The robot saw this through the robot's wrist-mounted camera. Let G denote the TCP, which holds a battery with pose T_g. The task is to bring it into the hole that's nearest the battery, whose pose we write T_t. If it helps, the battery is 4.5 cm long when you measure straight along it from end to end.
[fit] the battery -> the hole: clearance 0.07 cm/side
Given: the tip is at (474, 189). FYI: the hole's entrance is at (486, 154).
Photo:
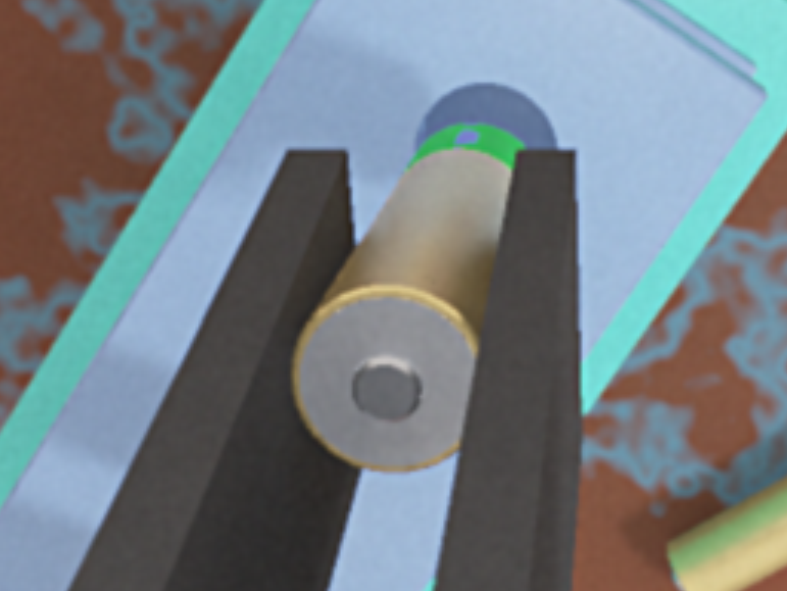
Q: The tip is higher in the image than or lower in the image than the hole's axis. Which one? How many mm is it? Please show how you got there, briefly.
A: Tip at (474, 189), hole at (486, 154)
Gap along the axis ≈ 9.7 mm
Pushed straight in, it lands at (486, 165)
Its miss has a component of 11.4 px down in the image
Scale that way ≈ 12.07 px/mm
Offset = 11.4 / 12.07 = 0.9 mm
=> Lower, 0.9 mm
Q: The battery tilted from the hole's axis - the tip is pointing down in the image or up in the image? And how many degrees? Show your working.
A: Tip at (474, 189)
30 mm back along its center line: (424, 305)
If it were straight, that would be at (424, 290)
The difference has a component of 14.3 px down in the image
At about 16.1 px/mm, that's 14.3 / 16.1 = 0.9 mm
Its back end leans asin(0.9 / 30) = 2° that way, so its tip points up in the image
=> Up, 2 degrees
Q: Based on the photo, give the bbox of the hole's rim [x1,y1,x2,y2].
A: [414, 82, 558, 224]
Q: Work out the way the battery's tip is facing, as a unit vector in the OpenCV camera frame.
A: [0.00, -0.30, 0.95]
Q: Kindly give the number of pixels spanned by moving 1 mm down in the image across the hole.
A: 12.1
